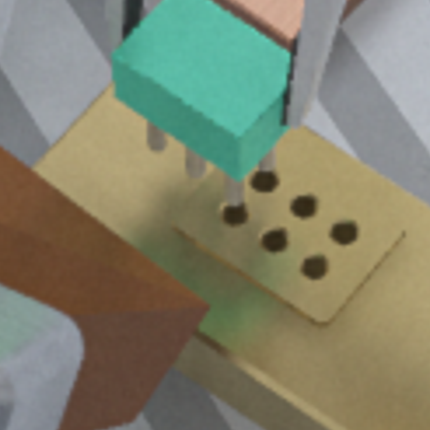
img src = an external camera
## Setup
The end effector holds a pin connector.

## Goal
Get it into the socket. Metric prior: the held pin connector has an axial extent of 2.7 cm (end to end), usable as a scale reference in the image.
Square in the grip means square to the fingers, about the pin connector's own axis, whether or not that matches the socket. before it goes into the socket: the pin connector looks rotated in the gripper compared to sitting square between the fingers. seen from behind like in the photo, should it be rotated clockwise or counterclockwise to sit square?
counterclockwise

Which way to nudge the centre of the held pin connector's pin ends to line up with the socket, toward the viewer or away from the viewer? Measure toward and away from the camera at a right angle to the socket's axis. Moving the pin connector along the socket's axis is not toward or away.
toward

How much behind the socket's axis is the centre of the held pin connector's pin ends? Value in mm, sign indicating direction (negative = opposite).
8.9

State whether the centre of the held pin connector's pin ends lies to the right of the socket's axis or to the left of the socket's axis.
left

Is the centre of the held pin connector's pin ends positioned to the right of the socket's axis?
no

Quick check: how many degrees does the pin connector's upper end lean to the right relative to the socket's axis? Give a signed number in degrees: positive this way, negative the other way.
-0.7

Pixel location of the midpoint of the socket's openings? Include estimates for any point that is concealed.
(289, 222)

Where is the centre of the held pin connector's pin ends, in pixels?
(211, 153)

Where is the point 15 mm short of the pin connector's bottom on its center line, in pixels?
(210, 102)

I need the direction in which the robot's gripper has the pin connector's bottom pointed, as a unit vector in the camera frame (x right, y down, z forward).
[0.01, 0.43, 0.90]

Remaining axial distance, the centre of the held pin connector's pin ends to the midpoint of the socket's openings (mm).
5.8 mm

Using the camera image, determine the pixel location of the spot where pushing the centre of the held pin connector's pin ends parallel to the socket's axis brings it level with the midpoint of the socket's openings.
(211, 172)
